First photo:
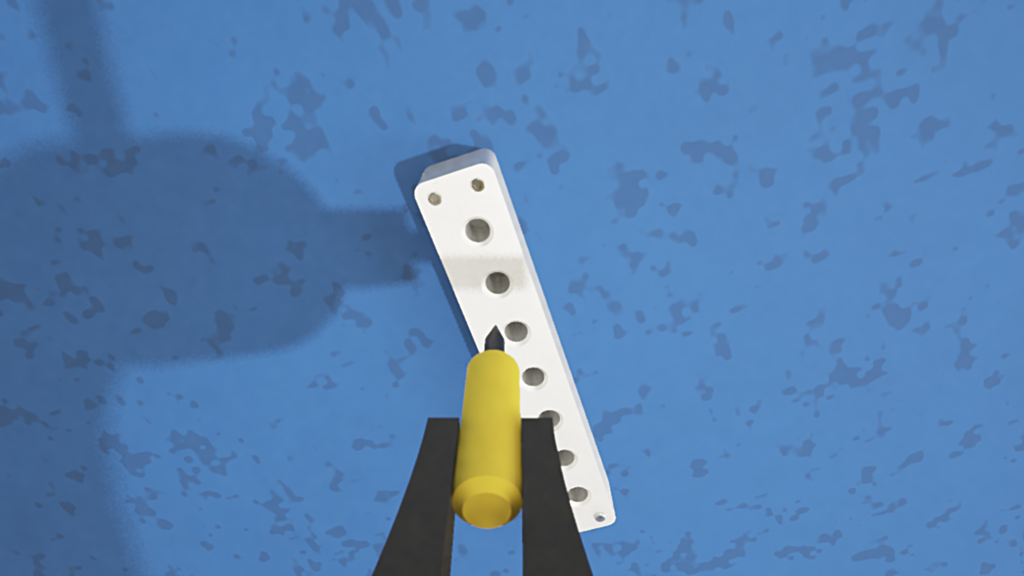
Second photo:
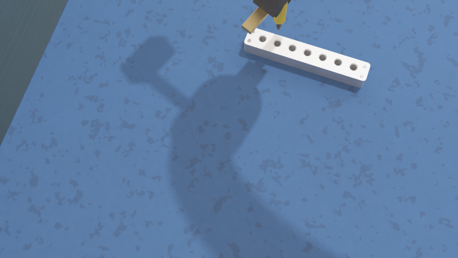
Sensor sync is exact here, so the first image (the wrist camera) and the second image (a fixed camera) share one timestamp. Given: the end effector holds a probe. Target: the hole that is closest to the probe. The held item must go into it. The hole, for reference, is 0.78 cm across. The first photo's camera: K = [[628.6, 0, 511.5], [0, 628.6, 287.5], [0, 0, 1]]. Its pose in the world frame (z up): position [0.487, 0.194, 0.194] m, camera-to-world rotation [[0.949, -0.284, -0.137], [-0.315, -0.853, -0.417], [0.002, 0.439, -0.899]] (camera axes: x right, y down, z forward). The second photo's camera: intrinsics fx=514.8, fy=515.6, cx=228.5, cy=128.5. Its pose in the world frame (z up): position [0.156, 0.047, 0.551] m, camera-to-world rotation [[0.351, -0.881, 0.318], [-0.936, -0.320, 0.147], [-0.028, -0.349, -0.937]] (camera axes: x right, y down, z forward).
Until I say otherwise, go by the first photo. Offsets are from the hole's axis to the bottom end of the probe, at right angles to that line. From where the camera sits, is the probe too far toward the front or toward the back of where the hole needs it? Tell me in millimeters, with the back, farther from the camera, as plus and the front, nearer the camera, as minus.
-1 mm
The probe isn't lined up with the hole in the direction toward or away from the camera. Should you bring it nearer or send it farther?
Farther
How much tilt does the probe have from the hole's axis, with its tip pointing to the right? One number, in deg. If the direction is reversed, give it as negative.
0
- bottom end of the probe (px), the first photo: [495, 325]
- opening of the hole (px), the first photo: [497, 284]
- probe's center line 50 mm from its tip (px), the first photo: [489, 451]
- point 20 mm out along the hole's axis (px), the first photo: [496, 315]
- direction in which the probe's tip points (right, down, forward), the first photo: [0.00, -0.44, 0.90]
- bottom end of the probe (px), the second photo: [278, 30]
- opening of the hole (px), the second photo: [277, 43]
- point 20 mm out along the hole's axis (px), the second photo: [278, 34]
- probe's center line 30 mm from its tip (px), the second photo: [279, 15]
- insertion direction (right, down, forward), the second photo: [0.03, 0.35, 0.94]
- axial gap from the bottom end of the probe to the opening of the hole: 28 mm
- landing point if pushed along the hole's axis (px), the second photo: [276, 42]
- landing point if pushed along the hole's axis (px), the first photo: [497, 281]
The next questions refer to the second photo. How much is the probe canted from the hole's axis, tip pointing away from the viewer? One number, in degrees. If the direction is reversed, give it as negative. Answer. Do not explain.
0
